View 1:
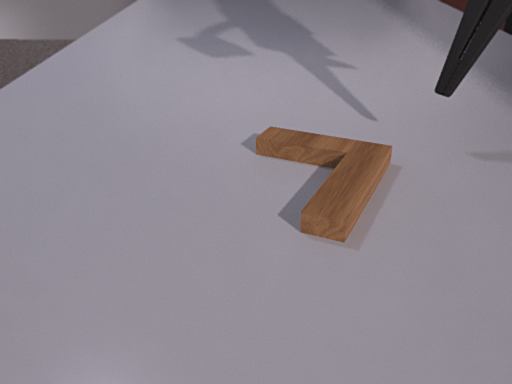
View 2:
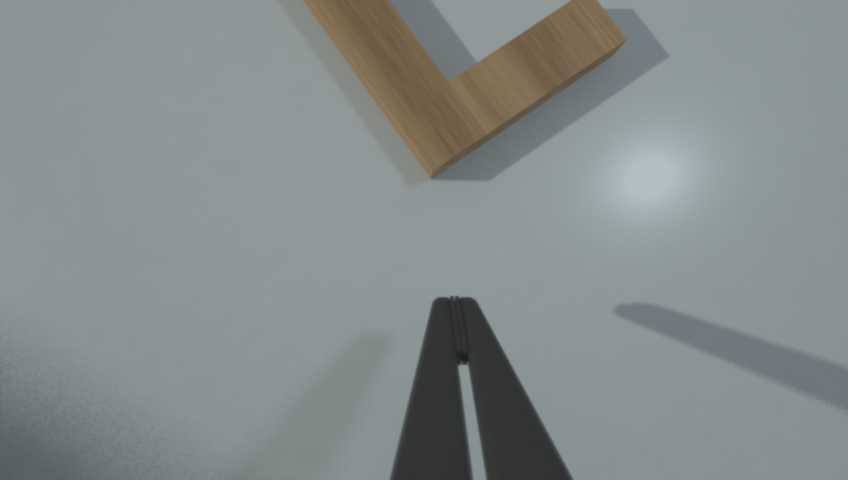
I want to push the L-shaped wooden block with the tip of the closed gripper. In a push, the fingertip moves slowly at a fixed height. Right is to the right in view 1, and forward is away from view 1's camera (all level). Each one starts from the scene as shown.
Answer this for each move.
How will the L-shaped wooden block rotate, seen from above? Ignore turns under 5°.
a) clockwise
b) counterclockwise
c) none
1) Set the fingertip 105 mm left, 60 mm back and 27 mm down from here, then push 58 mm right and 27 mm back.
b
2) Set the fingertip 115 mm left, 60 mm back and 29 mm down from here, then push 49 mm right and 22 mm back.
b
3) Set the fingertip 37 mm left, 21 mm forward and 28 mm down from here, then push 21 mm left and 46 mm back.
c
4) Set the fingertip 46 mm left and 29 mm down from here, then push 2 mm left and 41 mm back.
a
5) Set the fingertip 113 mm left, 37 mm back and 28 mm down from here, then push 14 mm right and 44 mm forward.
a
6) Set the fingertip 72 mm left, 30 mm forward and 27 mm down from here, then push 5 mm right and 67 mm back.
c
